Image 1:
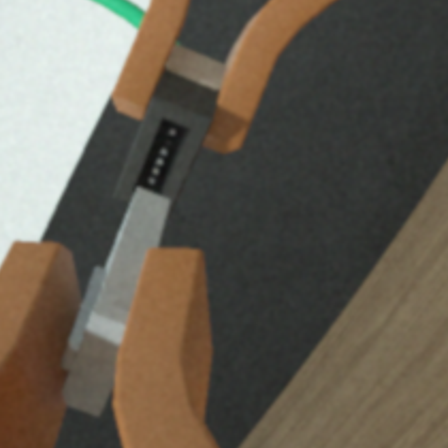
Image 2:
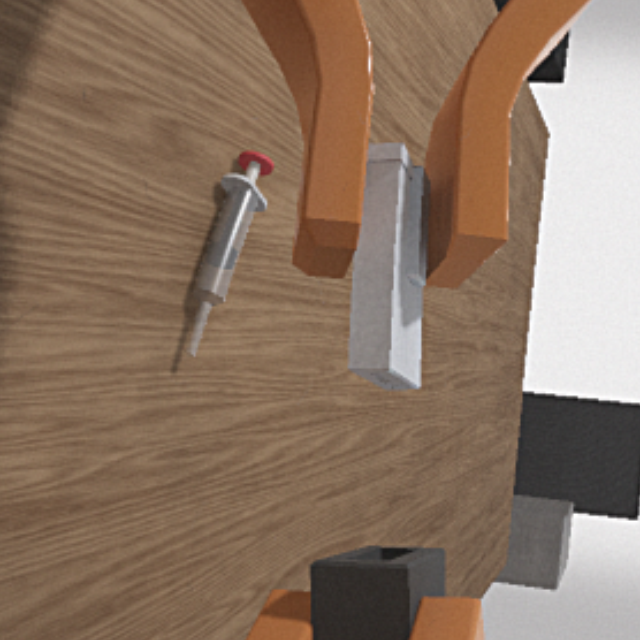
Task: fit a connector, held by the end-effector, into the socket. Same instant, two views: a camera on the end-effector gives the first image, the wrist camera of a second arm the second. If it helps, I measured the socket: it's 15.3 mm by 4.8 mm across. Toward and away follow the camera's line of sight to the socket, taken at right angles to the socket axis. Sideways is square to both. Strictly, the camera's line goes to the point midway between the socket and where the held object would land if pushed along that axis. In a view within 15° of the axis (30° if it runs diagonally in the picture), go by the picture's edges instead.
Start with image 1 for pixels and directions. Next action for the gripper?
It's lined up and straight, so guide it straight in.
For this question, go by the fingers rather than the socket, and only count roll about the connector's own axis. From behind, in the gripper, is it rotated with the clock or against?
with
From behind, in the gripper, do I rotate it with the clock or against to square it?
against
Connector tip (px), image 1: (136, 233)
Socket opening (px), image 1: (160, 161)
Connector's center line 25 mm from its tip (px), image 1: (95, 369)
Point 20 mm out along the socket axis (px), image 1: (135, 236)
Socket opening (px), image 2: (384, 553)
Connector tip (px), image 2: (386, 381)
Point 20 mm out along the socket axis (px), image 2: (386, 373)
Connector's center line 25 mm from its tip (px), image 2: (396, 173)
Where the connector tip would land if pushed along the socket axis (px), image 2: (385, 553)
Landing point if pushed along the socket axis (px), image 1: (159, 162)
